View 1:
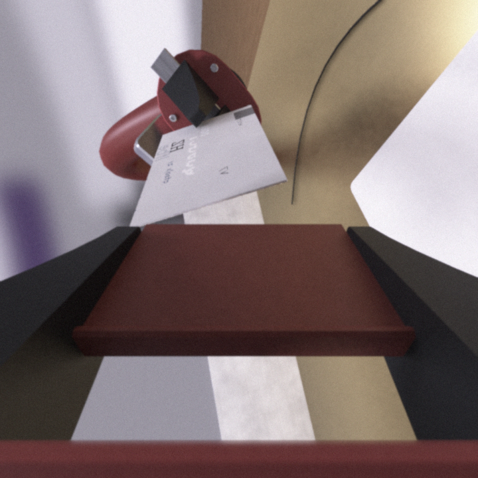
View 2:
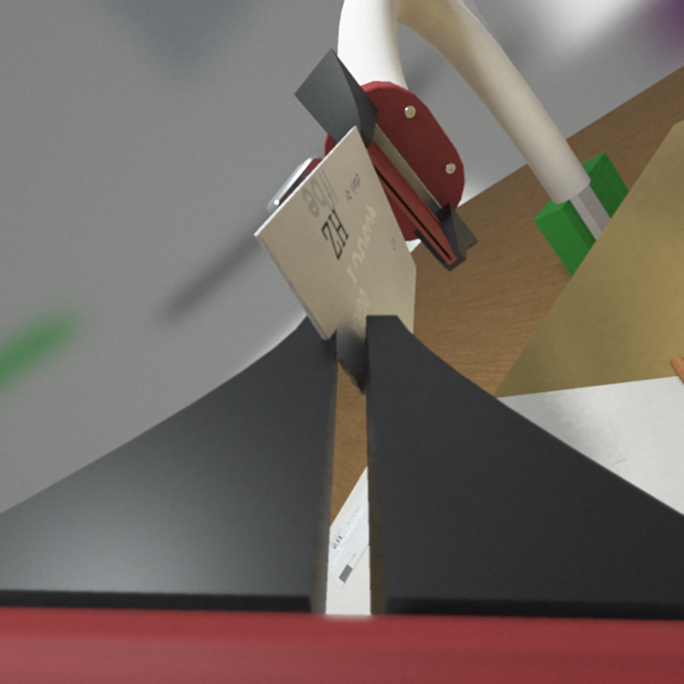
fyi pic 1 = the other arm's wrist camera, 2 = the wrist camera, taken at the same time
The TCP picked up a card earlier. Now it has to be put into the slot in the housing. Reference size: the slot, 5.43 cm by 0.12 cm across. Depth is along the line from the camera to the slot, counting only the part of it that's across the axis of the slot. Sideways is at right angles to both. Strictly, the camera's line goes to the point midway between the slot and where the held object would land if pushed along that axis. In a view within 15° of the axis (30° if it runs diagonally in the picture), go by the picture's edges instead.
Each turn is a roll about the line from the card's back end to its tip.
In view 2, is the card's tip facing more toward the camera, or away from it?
away

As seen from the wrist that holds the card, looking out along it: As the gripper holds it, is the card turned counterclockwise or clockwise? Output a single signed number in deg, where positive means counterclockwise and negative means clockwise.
28

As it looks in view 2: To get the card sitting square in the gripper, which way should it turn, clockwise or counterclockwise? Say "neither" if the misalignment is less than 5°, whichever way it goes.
clockwise

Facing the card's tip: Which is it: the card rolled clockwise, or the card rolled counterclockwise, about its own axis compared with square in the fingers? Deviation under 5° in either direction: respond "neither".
clockwise
